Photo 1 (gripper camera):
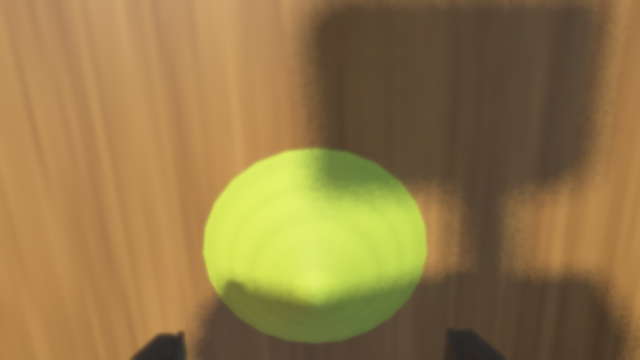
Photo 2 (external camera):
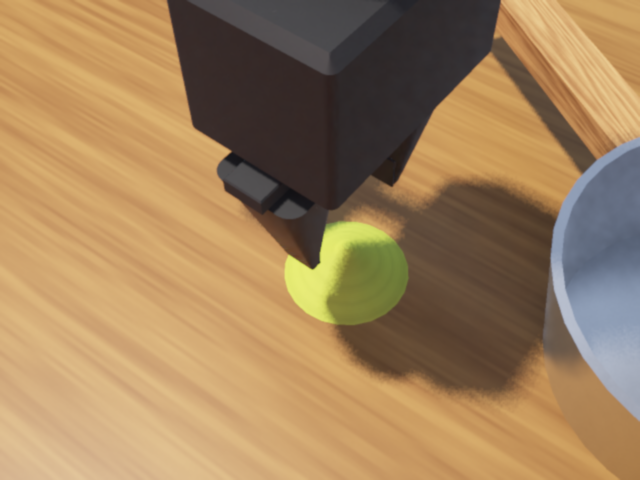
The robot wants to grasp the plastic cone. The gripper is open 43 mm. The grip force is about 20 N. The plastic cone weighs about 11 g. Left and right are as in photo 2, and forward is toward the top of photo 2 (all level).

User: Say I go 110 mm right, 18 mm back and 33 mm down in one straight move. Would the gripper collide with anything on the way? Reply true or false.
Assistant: true
